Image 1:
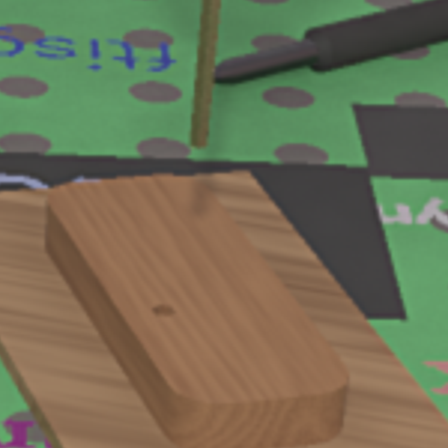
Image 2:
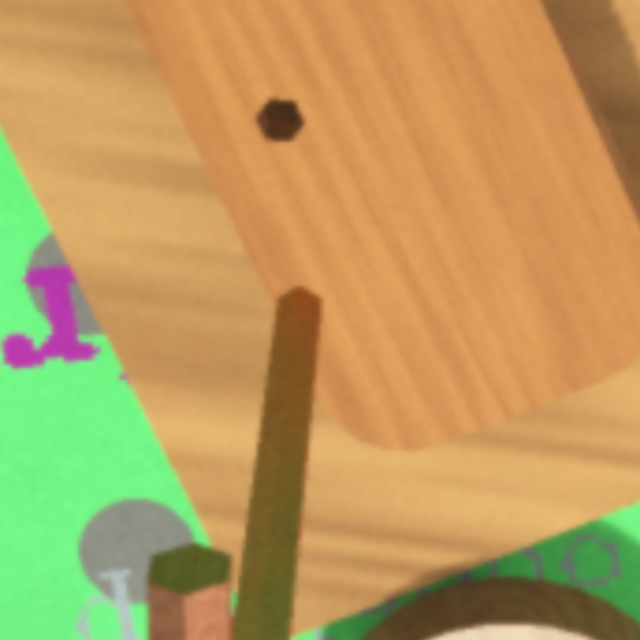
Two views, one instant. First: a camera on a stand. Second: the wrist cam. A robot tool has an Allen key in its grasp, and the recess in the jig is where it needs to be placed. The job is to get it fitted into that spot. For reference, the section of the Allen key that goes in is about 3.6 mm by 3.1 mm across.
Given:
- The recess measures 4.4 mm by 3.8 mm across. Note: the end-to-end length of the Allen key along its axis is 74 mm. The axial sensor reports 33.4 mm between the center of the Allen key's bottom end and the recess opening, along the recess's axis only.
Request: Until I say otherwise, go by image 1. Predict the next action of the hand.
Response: Turn the Allen key 24 degrees counterclockwise, as seen from its tail end. Shift the Allen key 3.6 mm left and 1.1 mm to the far side. Then guide it straight in.
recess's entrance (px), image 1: (163, 310)
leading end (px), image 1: (198, 145)
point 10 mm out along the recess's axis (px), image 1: (167, 260)
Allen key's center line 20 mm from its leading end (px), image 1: (208, 37)
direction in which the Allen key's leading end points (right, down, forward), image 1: [-0.06, 0.85, 0.53]
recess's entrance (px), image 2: (280, 120)
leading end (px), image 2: (299, 307)
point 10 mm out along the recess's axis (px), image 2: (272, 166)
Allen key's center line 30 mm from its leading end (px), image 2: (272, 539)
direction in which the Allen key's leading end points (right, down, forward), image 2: [0.00, -0.21, 0.98]
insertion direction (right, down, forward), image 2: [0.00, -0.21, 0.98]
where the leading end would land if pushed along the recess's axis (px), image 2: (321, 130)
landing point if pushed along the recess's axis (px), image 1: (183, 314)
